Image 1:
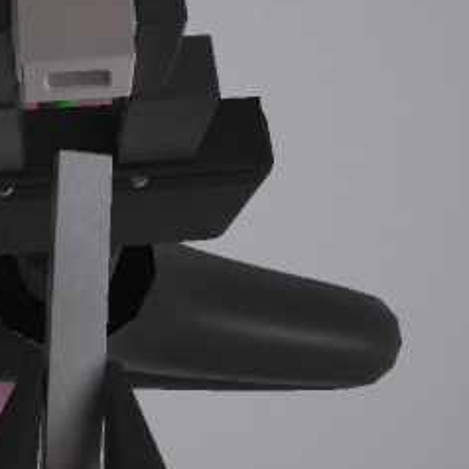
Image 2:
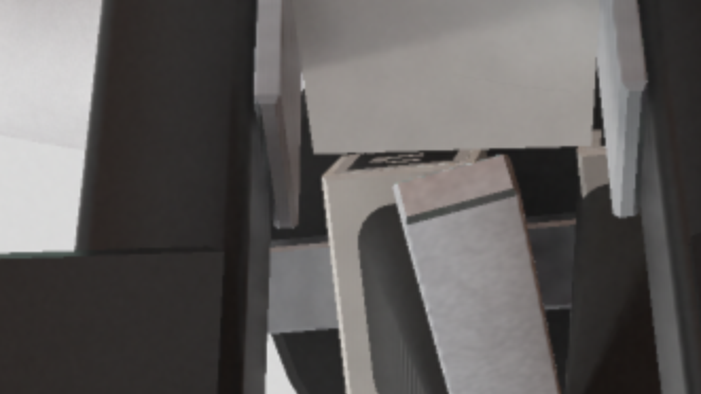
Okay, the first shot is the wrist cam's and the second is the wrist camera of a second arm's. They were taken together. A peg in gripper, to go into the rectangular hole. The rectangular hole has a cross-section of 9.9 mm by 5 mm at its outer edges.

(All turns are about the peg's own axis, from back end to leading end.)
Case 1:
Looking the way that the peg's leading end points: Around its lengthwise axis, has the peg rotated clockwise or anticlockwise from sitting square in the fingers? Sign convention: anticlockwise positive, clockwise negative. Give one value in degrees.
-11.8

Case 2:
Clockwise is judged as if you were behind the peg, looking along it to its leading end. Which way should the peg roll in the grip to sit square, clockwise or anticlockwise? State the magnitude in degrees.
anticlockwise, 11.8°

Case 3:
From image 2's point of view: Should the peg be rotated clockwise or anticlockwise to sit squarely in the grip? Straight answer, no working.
clockwise

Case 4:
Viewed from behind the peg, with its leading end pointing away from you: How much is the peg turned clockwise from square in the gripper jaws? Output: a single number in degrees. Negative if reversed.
11.8
